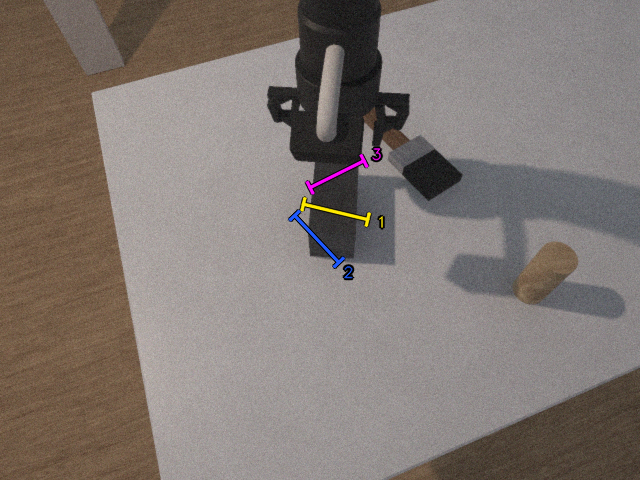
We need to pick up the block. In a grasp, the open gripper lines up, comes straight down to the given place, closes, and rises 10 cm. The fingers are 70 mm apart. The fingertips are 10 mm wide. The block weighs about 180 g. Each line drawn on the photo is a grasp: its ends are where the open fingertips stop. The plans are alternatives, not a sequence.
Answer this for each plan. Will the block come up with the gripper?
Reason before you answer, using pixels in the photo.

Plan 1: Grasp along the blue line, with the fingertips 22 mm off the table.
Open fingertips: [294, 215] and [338, 262]
Way in: clear.
The fingers overlap it by 25 mm from their tips.
They meet a corner or a slope.
That's too steep for friction to hold.
Answer: No.

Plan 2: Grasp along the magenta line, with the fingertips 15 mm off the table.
Open fingertips: [310, 187] and [363, 160]
Way in: clear.
The fingers overlap it by 33 mm from their tips.
They meet a corner or a slope.
That's too steep for friction to hold.
Answer: No.
